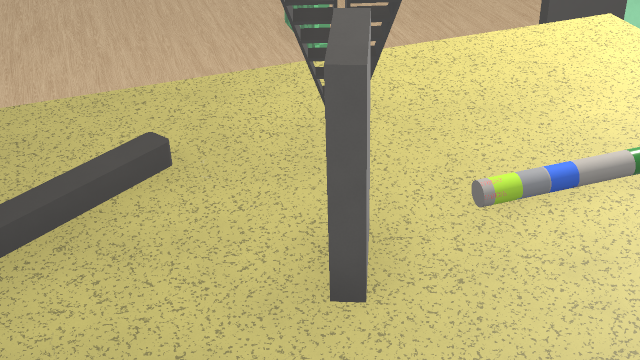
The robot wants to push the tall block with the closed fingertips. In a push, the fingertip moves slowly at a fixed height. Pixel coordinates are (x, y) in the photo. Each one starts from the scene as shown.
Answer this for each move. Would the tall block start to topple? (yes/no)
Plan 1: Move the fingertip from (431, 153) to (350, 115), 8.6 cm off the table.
yes
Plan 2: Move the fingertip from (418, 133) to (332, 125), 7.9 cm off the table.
yes
